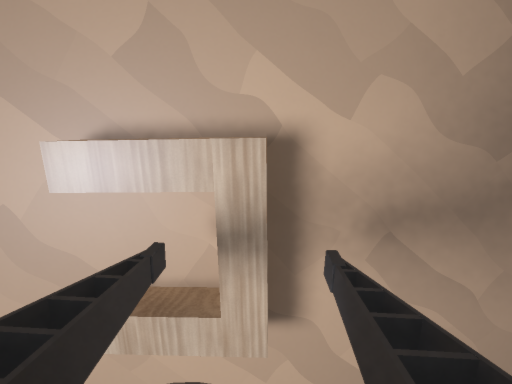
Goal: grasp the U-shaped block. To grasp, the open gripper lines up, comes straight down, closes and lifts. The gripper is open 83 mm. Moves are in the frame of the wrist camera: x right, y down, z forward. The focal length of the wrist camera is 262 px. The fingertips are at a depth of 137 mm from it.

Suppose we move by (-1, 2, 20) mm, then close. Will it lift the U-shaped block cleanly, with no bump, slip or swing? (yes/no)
yes
